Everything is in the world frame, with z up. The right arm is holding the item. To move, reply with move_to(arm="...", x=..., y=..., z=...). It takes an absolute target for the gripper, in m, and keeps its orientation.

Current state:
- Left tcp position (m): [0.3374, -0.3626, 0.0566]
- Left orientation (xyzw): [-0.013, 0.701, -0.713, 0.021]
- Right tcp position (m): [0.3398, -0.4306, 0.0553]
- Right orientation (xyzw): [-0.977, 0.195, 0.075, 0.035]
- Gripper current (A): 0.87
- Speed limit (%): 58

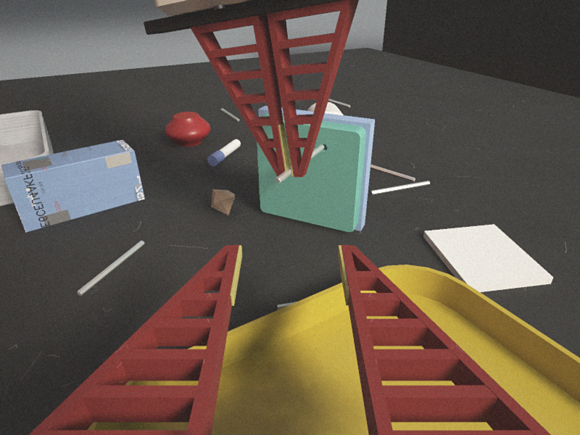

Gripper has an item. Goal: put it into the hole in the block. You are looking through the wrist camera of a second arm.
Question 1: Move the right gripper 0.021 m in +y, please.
move_to(arm="right", x=0.3398, y=-0.4096, z=0.0553)
